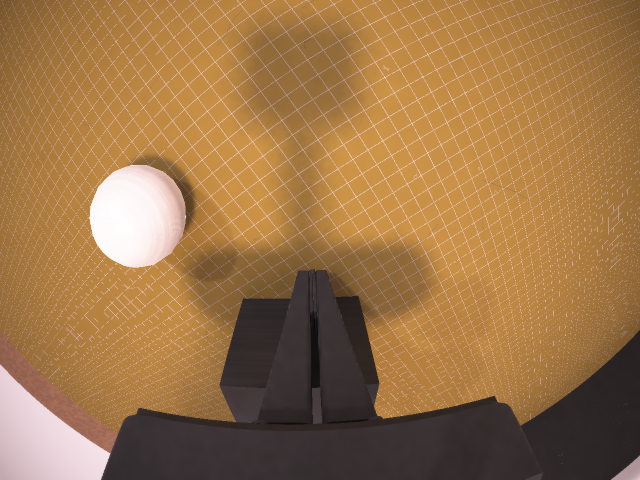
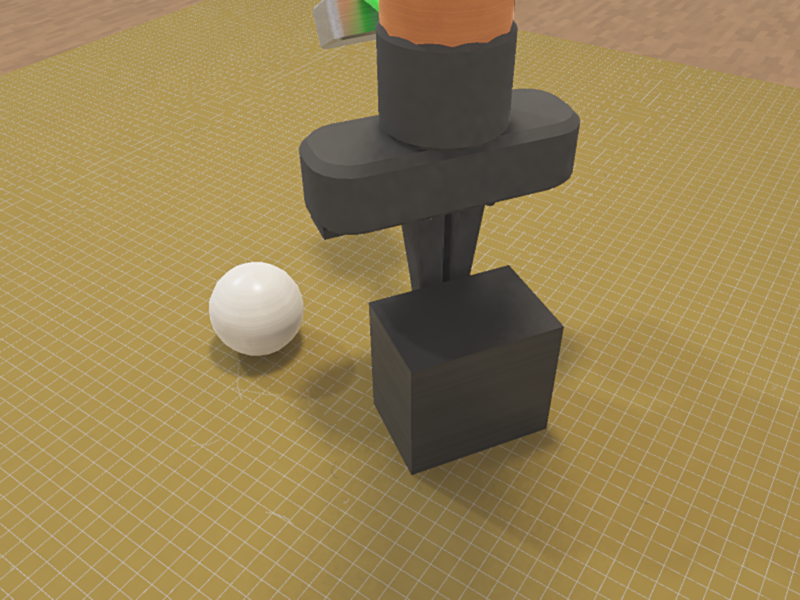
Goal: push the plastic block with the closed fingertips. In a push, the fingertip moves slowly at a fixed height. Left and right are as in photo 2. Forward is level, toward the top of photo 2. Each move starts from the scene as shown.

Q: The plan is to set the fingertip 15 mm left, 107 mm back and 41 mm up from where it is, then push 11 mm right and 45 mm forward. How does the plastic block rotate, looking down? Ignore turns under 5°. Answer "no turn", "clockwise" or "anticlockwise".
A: clockwise

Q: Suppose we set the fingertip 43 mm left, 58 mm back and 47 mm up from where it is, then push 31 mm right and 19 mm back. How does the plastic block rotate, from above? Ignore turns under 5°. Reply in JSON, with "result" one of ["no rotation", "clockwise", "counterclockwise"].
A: {"result": "counterclockwise"}

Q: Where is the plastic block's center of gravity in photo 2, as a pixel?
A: [461, 367]

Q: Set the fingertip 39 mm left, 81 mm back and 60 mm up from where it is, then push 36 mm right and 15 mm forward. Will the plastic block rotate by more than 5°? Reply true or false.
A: true

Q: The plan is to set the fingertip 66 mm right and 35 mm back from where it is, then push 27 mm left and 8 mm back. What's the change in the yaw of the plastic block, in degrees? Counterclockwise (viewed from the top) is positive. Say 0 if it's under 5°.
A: 0

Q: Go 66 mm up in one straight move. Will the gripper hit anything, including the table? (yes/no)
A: no
